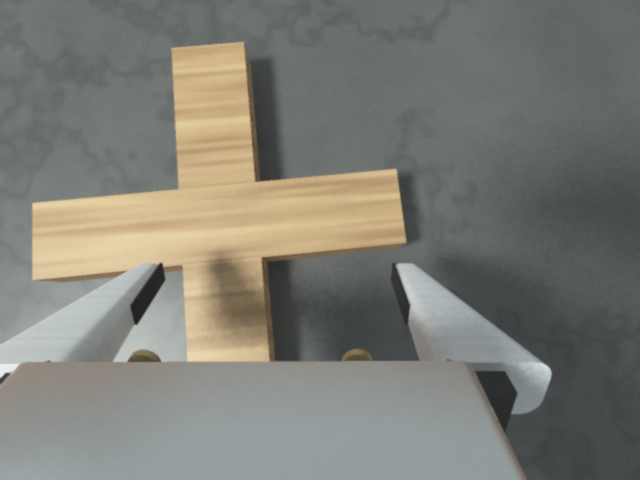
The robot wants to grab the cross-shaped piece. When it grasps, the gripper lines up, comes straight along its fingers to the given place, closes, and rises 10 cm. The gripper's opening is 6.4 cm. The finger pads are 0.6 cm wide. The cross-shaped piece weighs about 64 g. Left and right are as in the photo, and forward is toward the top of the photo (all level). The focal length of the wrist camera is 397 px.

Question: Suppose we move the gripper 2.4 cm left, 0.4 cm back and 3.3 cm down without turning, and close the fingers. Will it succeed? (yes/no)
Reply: yes
